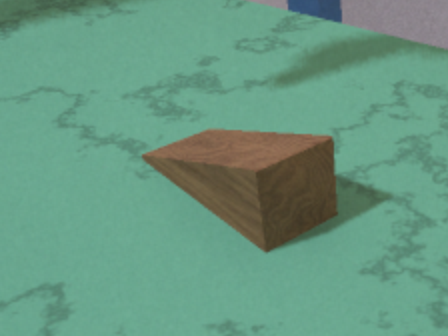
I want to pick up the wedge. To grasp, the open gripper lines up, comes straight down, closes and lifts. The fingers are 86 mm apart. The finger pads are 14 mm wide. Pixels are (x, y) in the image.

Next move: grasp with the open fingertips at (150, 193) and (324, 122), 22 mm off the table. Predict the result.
It's held firmly, and lifts cleanly.
